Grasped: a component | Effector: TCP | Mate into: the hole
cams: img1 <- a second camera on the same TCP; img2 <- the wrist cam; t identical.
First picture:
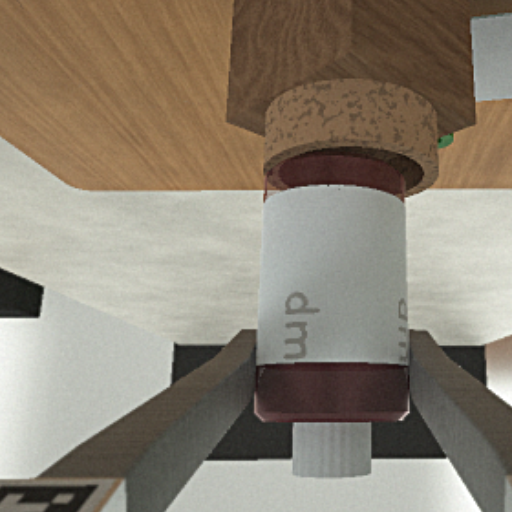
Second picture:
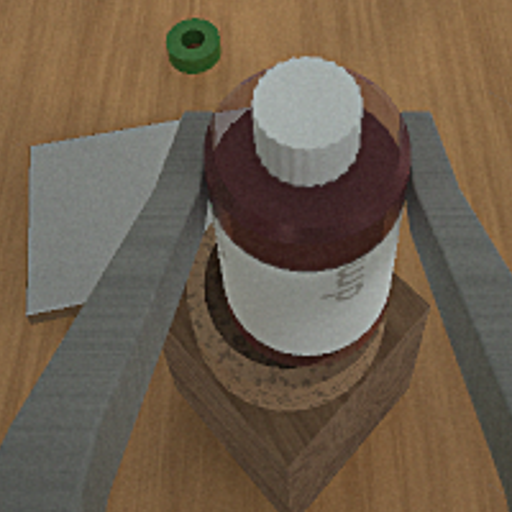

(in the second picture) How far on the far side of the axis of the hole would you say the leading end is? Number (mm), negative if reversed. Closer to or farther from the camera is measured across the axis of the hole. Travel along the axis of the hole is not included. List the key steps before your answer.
The second picture: leading end at [307, 284], hole at [288, 278]
The first picture: leading end at [335, 176], hole at [351, 176]
Let g be the gap along the axis, d the offset away from the second picture's camera, and s the offset to the right in the second picture
s ≈ 4.4 mm
In the second picture it looks -1.5 mm out along the axis: 0.39 g + 0.92 d - 0.02 s = -1.5
In the first picture it looks 0.1 mm out along the axis: 0.93 g + 0.37 d + 0.01 s = 0.1
Solving: g = 0.8 mm, d = -1.9 mm
So: -1.9
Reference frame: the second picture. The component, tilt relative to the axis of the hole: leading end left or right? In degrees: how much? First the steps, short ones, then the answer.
Leading end at [307, 284]
50 mm back along its center line: [307, 176]
If it were straight, that would be at [307, 176]
The difference has a component of 0.0 px left
At about 5.24 px/mm, that's 0.0 / 5.24 = 0.0 mm
Its tail end leans asin(0.0 / 50) = 0° that way
So: 0°
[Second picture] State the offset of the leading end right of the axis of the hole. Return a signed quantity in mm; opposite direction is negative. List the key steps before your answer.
Leading end at [307, 284], hole at [288, 278]
Gap along the axis ≈ 0.8 mm
Pushed straight in, it lands at [307, 286]
Its miss has a component of 18.7 px right
Scale that way ≈ 4.26 px/mm
Offset = 18.7 / 4.26 = 4.4 mm
So: 4.4
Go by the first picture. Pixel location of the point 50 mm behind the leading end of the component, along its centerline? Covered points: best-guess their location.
[332, 365]
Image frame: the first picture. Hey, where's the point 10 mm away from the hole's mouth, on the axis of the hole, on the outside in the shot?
[351, 211]
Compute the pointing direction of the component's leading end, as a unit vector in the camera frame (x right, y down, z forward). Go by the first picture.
[0.00, -0.96, 0.27]
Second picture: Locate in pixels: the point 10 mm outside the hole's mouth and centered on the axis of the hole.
[287, 260]
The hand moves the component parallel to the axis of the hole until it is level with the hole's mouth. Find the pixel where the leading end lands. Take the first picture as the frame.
[335, 173]
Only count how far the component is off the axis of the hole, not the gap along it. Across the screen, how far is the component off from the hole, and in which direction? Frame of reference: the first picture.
4.5 mm to the left
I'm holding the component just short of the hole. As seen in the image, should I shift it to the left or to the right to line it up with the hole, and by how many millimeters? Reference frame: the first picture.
To the right, 4.5 mm
